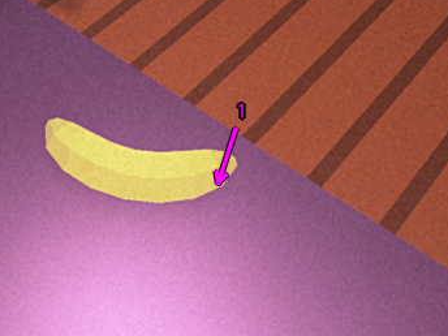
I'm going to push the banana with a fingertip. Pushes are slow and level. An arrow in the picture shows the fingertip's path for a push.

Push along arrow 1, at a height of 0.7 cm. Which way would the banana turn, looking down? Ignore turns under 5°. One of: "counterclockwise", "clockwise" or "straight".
clockwise
